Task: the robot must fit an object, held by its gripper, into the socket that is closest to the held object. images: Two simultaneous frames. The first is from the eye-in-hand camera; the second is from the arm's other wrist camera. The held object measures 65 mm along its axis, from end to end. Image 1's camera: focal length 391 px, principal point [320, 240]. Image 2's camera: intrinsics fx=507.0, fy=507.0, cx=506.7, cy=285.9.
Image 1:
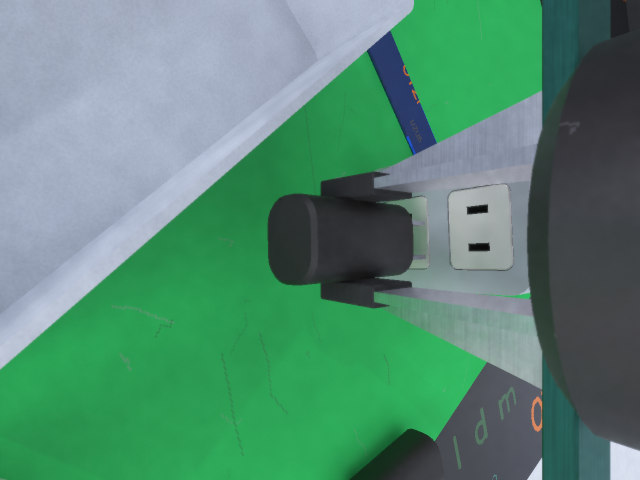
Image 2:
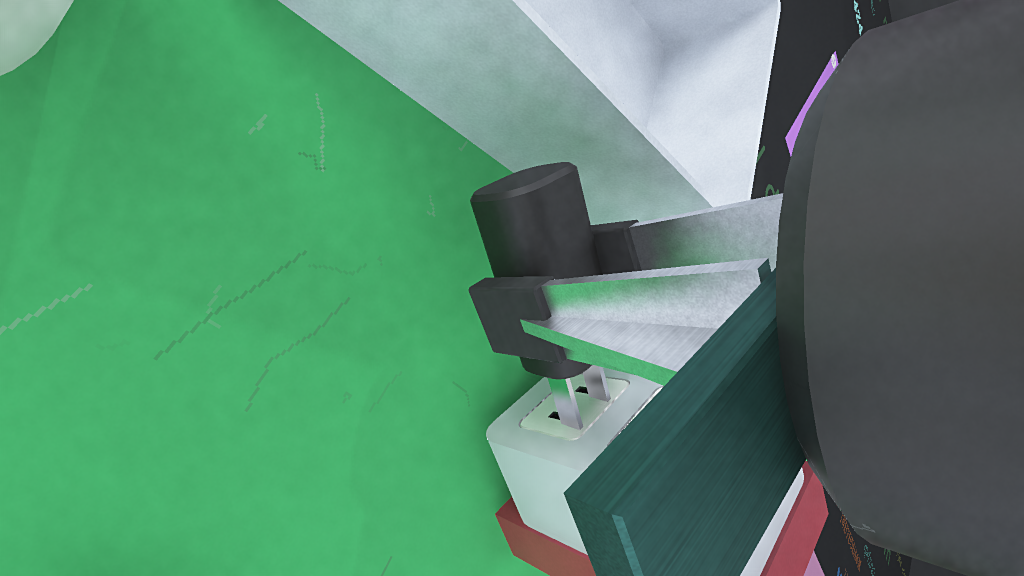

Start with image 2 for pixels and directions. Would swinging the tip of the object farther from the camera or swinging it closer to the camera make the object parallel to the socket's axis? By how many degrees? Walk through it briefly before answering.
Tip at [586, 412]
50 mm back along its center line: [538, 239]
If it were straight, that would be at [525, 240]
The difference has a component of 3.0 px closer to the camera
At about 0.9 px/mm, that's 3.0 / 0.9 = 3.3 mm
Its back end leans asin(3.3 / 50) = 4° that way, so its tip points farther from the camera
=> 4° closer
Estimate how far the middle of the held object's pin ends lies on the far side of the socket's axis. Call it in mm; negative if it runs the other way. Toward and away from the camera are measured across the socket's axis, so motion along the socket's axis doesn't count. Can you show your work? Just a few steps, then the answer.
Image 2: tip at [586, 412], socket at [574, 403]
Image 1: tip at [418, 240], socket at [404, 233]
Let g be the gap along the axis, d the offset away from image 2's camera, and s the offset to the right in image 2
s ≈ 2.4 mm
In image 2 it looks -3.3 mm out along the axis: 0.86 g + 0.51 d = -3.3
In image 1 it looks 2.5 mm across the axis (down is positive): -0.62 d - 0.79 s = 2.5
Solving: g = 0.4 mm, d = -7.1 mm
=> -7.1
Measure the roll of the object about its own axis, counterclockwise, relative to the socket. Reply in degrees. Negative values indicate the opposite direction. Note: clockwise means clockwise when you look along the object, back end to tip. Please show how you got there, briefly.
Across its tip, its midline runs from [570, 428] to [601, 397]
Matched to the socket, that would run from [571, 428] to [601, 397]
So it's rolled about 1° clockwise
=> -1
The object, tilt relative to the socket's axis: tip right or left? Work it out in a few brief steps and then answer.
Tip at [586, 412]
50 mm back along its center line: [538, 239]
If it were straight, that would be at [525, 240]
The difference has a component of 13.0 px right
At about 4.21 px/mm, that's 13.0 / 4.21 = 3.1 mm
Its back end leans asin(3.1 / 50) = 4° that way, so its tip points left
=> Left
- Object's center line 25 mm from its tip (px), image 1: [378, 240]
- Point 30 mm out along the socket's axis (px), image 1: [349, 232]
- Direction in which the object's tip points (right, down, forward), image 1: [0.71, 0.00, 0.70]
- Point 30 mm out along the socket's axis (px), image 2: [540, 309]
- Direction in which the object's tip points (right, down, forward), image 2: [0.28, 0.90, 0.35]
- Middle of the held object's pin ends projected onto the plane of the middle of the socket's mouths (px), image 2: [587, 413]
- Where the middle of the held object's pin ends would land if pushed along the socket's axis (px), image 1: [419, 240]
